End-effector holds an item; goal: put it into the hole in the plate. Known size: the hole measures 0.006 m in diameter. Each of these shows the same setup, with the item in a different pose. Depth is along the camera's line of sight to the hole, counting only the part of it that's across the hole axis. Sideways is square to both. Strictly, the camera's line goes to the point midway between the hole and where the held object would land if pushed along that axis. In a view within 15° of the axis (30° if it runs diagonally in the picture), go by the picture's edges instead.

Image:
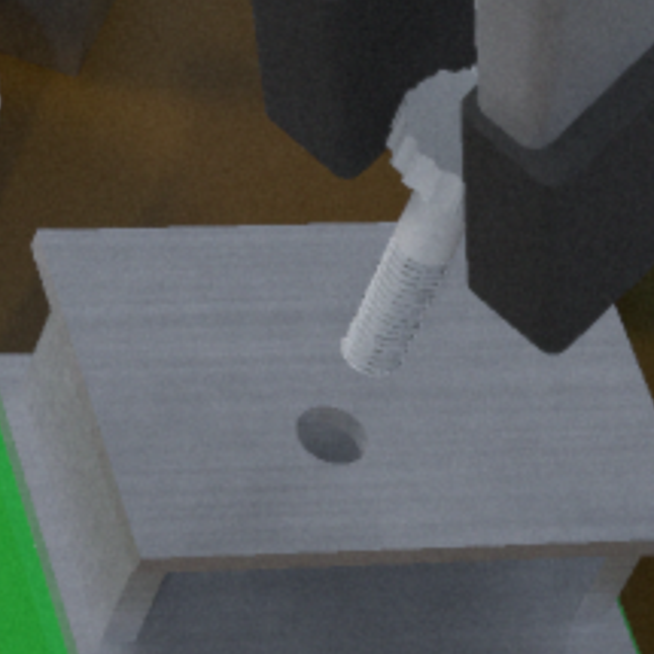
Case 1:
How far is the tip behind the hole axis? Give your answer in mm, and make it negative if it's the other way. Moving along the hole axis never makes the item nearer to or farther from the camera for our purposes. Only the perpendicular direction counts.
-0.4
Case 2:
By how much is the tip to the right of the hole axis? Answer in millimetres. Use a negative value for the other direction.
0.0
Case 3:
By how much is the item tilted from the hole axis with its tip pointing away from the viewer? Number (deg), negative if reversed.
0
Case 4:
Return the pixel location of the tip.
[370, 353]

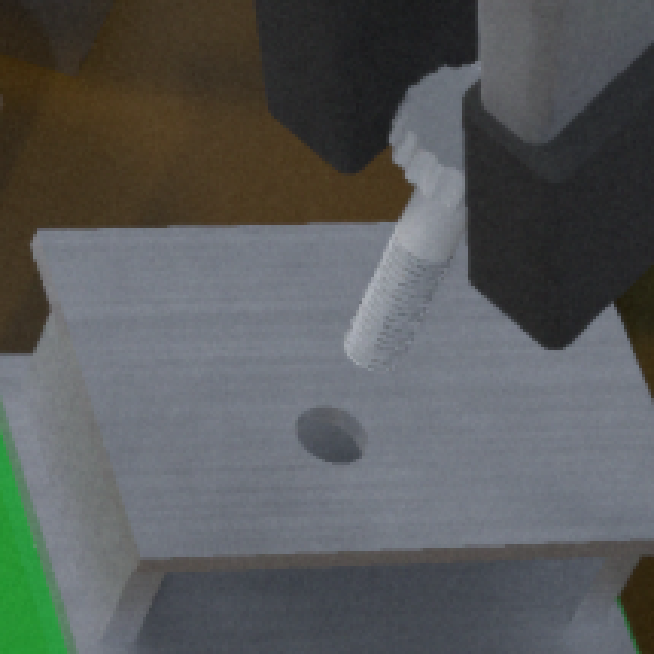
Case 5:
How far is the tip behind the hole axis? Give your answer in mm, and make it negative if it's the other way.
0.0
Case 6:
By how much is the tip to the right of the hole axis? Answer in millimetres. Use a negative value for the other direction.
0.0
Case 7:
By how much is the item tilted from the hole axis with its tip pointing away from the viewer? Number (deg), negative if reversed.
0
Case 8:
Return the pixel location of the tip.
[372, 349]

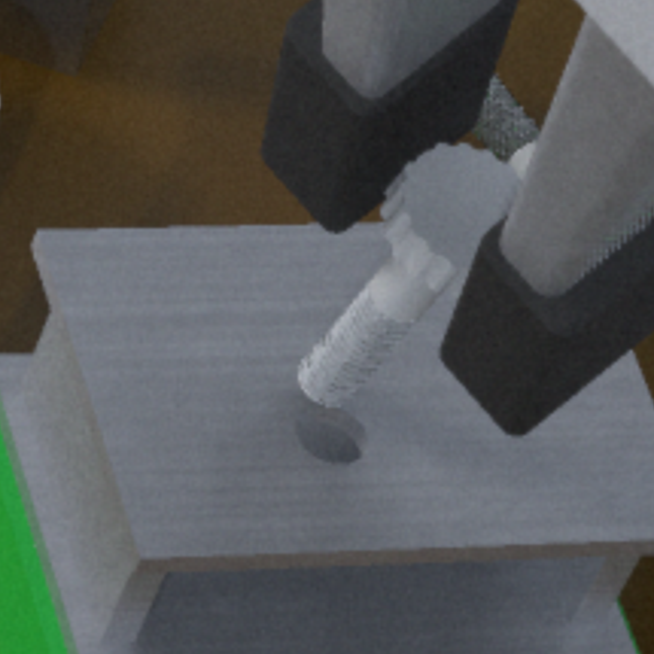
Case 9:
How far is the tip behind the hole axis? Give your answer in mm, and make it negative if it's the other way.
3.3
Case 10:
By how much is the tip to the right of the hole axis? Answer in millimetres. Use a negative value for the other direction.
-2.3
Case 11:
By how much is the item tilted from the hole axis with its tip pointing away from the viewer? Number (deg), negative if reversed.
5
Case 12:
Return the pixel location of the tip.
[325, 381]

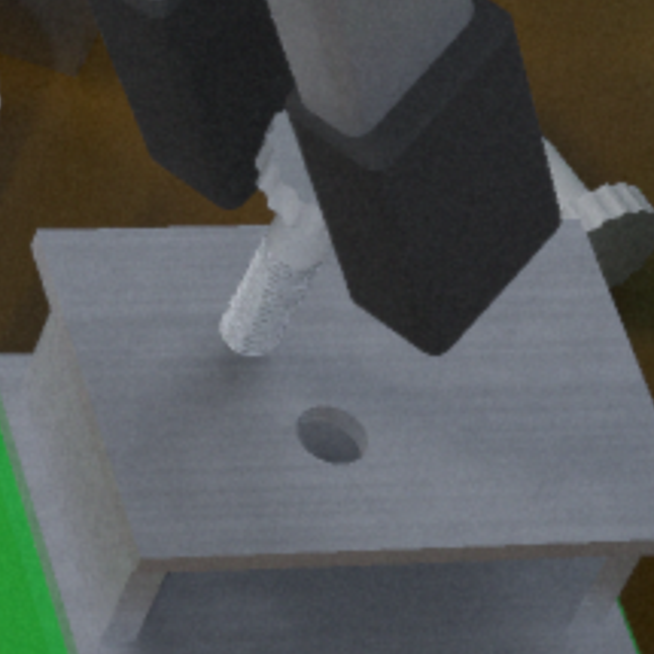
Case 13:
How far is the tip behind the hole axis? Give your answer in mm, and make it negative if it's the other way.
5.0
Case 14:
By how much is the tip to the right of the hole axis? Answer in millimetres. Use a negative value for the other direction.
-9.5
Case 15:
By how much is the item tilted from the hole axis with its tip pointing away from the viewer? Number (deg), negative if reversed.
9
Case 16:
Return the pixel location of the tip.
[248, 331]

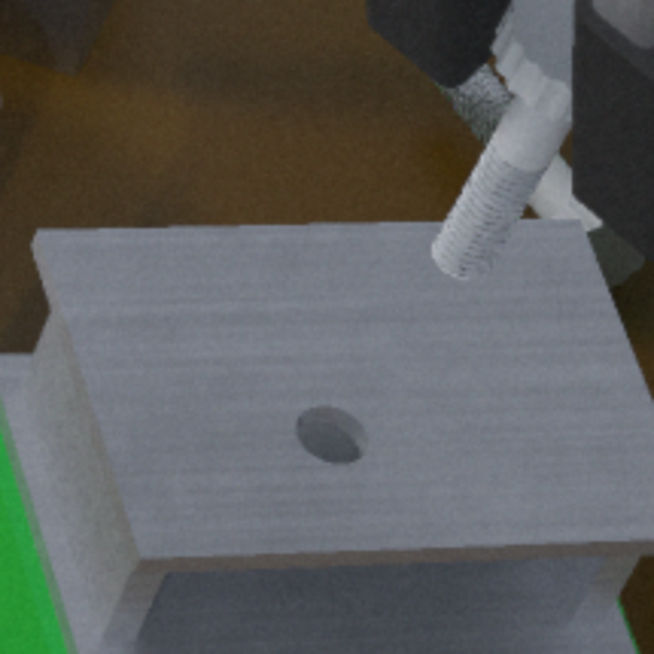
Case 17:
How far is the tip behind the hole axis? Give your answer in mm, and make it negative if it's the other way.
7.1
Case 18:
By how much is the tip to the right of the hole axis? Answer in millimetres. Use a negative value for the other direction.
3.0
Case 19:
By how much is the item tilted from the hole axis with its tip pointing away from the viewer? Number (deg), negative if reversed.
1
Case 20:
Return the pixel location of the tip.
[460, 257]

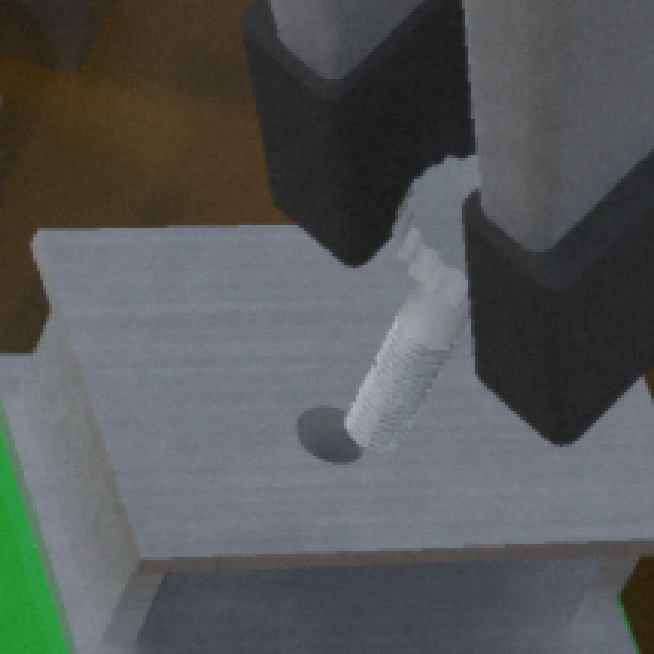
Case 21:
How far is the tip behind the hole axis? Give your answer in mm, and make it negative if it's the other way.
-7.0
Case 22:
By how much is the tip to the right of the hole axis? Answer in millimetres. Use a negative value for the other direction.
2.7
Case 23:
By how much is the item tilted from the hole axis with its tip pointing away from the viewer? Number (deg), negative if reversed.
3
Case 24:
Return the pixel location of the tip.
[374, 426]

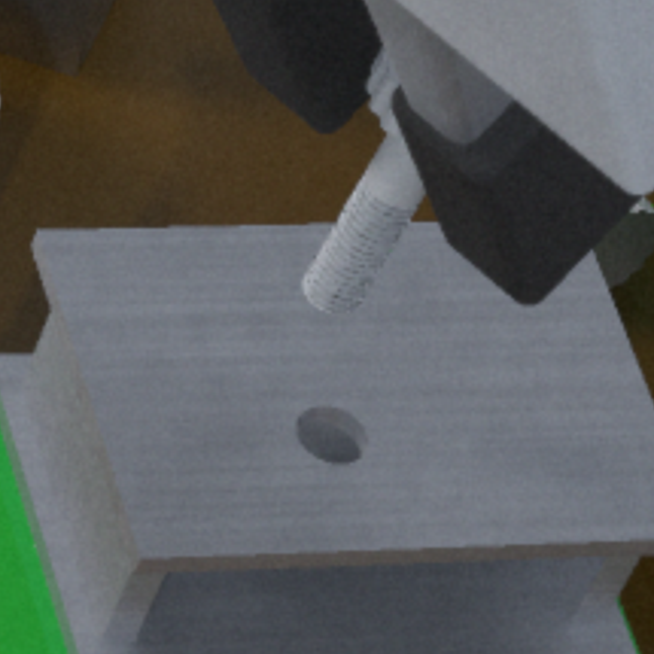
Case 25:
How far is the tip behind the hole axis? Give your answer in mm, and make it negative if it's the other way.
3.4
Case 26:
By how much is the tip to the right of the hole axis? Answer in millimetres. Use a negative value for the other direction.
-4.9
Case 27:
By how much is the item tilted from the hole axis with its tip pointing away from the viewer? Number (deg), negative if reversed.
0
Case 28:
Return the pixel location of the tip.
[330, 291]

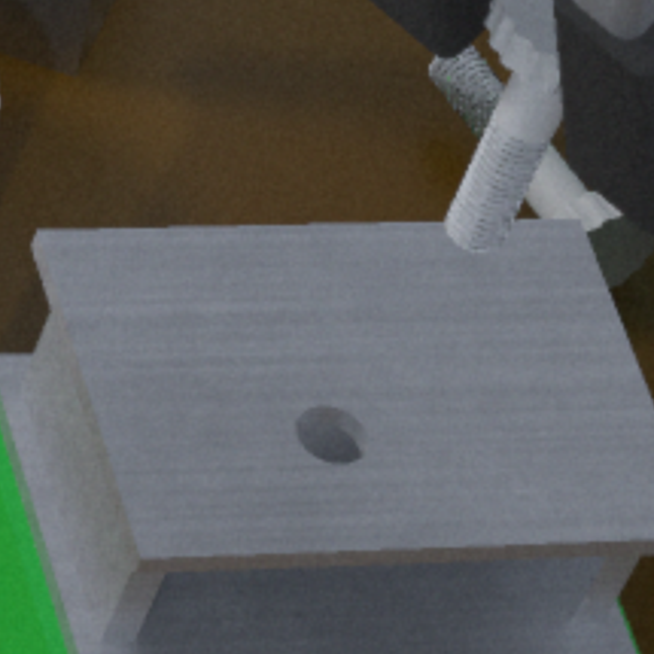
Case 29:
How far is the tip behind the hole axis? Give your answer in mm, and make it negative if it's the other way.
10.3
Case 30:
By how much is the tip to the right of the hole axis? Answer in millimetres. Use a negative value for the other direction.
3.0
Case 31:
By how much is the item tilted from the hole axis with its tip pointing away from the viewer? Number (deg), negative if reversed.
3
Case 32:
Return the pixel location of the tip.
[474, 229]
